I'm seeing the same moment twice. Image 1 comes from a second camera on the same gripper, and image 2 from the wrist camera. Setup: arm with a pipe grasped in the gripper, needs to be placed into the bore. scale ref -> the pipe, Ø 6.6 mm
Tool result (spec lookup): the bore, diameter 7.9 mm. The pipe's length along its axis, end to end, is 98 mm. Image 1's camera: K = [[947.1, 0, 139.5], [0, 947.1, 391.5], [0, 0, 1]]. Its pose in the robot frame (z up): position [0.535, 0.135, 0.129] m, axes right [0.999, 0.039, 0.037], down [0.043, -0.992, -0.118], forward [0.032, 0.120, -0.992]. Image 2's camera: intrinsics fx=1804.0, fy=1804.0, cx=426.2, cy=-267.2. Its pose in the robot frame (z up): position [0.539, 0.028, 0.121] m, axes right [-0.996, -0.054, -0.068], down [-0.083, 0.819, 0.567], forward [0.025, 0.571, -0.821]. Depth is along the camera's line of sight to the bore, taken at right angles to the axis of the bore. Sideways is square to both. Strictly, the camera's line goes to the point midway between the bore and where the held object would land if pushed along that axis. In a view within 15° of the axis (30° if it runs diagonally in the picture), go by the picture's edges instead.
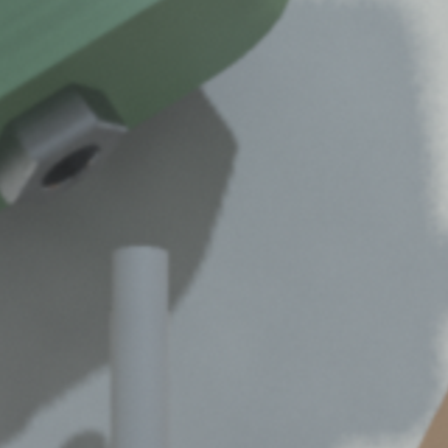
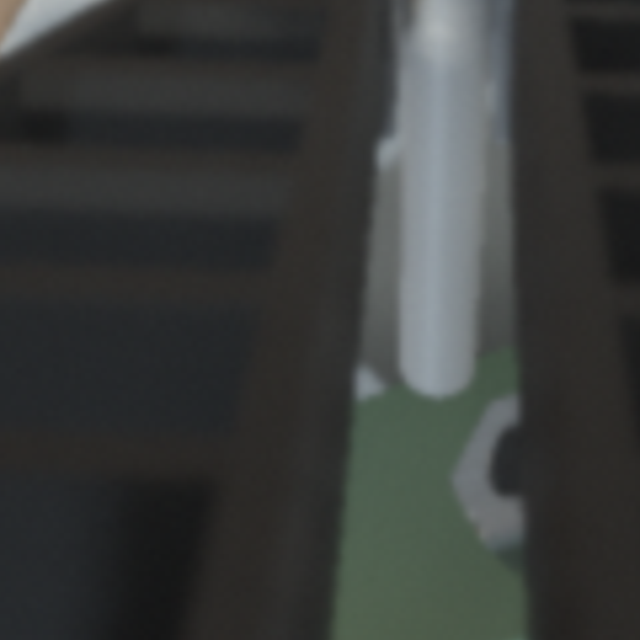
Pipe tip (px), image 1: (140, 254)
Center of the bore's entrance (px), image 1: (70, 167)
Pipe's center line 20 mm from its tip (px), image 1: (140, 426)
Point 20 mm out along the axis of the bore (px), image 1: (167, 310)
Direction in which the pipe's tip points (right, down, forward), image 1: [0.00, -0.99, 0.13]
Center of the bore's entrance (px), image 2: (524, 455)
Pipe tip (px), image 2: (437, 363)
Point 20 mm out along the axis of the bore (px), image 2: (402, 330)
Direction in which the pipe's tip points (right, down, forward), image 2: [-0.01, 0.81, 0.58]
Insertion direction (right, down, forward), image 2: [0.54, 0.71, 0.45]
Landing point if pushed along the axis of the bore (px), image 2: (511, 439)
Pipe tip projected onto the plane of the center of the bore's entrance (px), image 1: (80, 167)
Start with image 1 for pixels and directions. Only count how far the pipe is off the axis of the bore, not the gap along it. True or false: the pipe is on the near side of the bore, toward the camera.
False
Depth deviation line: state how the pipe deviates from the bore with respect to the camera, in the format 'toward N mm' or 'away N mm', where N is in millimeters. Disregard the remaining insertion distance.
away 2.3 mm
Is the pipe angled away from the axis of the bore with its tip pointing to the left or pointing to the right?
Right
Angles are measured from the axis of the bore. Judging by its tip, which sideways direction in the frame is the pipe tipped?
Right
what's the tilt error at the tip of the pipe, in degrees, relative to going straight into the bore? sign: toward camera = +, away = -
-8°
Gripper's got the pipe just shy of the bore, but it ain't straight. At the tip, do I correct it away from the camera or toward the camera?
Toward
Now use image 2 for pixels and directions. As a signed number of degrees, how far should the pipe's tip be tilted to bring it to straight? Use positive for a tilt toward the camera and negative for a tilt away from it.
+23°
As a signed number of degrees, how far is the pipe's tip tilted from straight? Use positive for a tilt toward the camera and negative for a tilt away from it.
-23°
